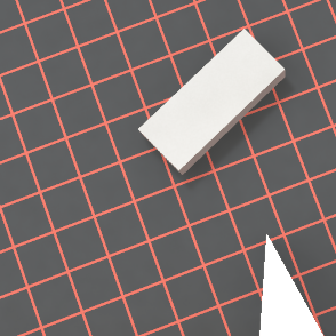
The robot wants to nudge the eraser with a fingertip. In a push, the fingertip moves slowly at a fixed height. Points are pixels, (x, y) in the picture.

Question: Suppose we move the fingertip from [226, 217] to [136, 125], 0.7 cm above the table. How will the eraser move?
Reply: It slides, and turns clockwise by about 45° (seen from above).
